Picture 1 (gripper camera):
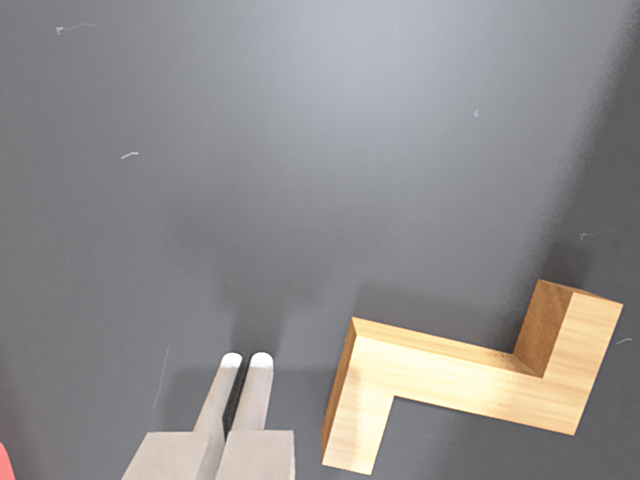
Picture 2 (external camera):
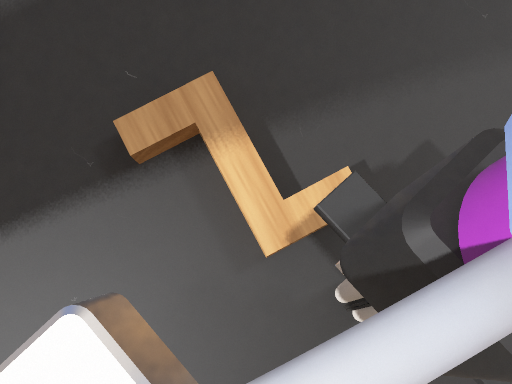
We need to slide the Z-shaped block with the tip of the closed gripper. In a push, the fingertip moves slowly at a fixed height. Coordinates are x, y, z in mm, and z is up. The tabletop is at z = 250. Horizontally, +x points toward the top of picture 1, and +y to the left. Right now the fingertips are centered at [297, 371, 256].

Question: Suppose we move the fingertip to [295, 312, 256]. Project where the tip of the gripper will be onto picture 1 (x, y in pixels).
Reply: [390, 368]

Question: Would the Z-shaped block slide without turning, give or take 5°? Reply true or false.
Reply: true
